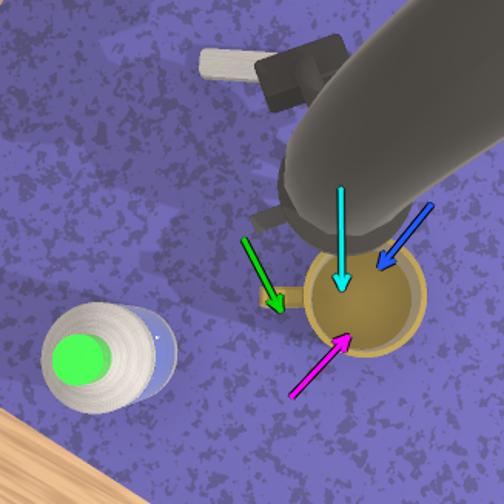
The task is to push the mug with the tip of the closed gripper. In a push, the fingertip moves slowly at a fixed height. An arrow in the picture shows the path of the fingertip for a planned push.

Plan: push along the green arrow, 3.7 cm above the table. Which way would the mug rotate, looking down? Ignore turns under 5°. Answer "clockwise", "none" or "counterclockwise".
counterclockwise
